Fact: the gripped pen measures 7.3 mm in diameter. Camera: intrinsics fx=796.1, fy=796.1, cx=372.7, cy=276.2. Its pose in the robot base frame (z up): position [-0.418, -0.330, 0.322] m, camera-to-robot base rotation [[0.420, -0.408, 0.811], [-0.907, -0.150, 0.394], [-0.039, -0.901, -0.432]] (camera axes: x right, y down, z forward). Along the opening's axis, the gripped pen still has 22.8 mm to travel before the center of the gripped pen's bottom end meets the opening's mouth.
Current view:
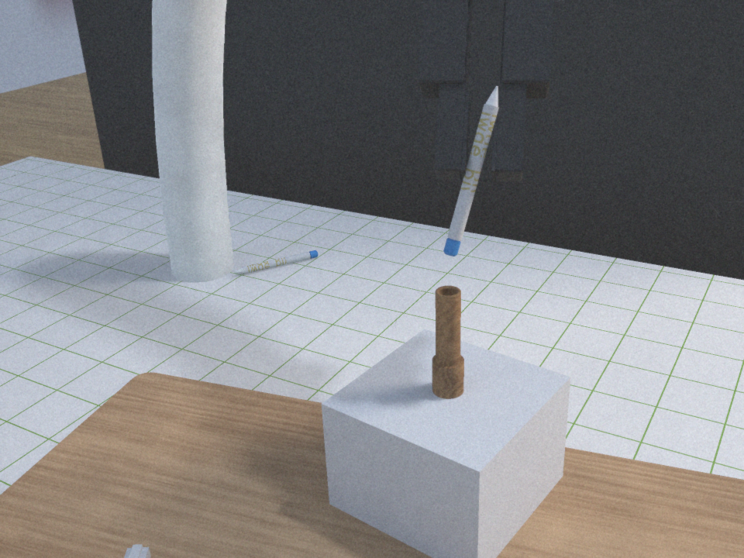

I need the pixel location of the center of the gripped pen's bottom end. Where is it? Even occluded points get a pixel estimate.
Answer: (449, 254)
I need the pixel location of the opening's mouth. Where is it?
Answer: (448, 290)
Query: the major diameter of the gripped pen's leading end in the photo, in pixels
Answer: 10 px
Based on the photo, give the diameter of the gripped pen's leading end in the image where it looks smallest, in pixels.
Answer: 2 px
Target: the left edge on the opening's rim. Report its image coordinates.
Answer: (439, 290)
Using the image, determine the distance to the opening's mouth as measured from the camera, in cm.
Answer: 41.9 cm
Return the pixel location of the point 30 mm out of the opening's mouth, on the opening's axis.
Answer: (448, 238)
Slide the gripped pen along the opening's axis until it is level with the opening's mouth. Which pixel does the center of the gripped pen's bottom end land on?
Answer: (449, 294)
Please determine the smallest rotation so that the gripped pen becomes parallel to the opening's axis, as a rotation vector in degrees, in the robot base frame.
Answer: [-10, -18, 0]
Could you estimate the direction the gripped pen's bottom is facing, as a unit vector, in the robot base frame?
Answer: [-0.30, 0.17, -0.94]
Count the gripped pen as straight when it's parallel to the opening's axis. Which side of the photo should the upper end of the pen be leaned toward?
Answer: The left.
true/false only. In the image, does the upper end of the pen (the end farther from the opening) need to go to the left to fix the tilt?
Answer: true
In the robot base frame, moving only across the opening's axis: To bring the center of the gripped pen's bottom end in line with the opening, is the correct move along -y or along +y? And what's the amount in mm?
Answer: +y, 2 mm
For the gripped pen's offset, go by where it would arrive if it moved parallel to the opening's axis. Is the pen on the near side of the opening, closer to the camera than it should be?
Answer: Yes
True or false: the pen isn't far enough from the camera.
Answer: True
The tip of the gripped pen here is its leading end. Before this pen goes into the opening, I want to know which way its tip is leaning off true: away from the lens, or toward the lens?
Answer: Toward the lens
